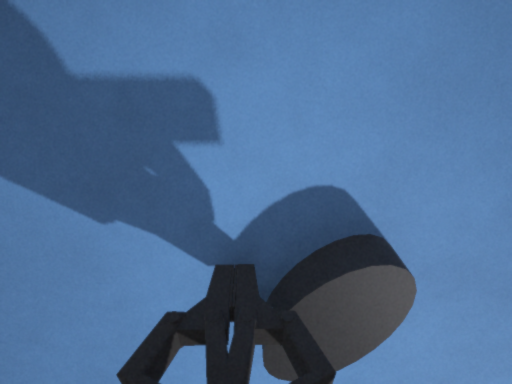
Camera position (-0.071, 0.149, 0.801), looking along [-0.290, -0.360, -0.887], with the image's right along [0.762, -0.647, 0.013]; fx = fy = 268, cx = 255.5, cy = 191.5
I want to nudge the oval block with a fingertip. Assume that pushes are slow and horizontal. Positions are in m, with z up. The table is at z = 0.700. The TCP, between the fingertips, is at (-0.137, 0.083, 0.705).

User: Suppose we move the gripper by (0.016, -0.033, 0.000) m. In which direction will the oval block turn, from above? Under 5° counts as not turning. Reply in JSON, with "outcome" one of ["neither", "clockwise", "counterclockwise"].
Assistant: {"outcome": "neither"}

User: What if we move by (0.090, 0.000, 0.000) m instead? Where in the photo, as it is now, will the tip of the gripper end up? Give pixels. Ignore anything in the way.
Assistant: (412, 155)
